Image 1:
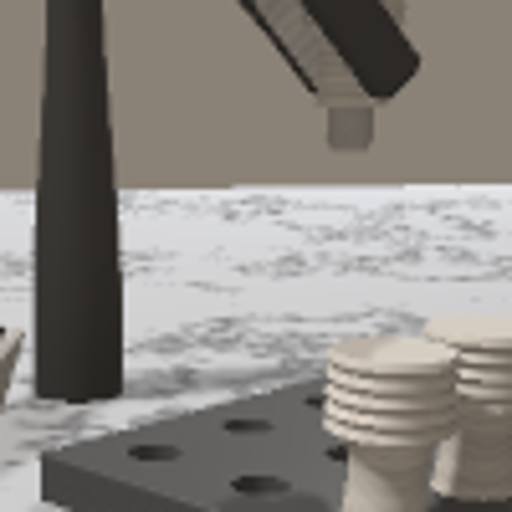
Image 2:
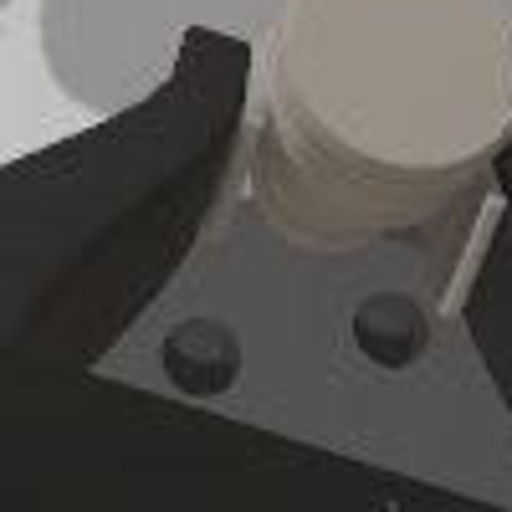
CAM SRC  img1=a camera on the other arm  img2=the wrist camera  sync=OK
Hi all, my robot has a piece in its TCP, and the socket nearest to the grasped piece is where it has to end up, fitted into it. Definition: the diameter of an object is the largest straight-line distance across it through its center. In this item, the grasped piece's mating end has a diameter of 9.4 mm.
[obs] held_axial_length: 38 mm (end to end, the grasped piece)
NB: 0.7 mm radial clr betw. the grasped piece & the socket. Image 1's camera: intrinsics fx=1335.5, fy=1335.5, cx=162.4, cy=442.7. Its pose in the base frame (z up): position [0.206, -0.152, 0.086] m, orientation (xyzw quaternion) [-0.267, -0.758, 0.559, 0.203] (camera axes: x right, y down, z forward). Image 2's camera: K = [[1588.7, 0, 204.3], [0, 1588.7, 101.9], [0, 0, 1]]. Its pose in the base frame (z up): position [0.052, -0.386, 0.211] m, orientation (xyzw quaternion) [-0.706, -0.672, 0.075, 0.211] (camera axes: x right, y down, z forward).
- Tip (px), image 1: (349, 150)
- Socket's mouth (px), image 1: (328, 402)
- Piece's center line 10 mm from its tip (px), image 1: (350, 100)
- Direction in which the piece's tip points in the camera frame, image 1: [0.00, 0.96, 0.28]
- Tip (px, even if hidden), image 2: (304, 209)
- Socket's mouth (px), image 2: (201, 356)
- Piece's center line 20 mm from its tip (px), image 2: (353, 135)
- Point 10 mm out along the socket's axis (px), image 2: (215, 336)
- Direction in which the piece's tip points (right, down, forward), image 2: [-0.16, 0.39, 0.90]
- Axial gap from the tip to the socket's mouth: 54 mm
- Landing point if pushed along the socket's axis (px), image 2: (209, 346)
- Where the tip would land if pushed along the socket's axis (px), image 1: (336, 402)
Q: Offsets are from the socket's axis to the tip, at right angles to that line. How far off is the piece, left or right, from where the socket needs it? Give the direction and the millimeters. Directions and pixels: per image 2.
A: 1 mm right
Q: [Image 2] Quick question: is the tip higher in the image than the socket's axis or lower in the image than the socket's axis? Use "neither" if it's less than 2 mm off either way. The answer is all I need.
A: neither
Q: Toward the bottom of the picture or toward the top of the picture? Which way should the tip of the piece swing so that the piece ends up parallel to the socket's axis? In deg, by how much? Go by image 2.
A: 0 degrees
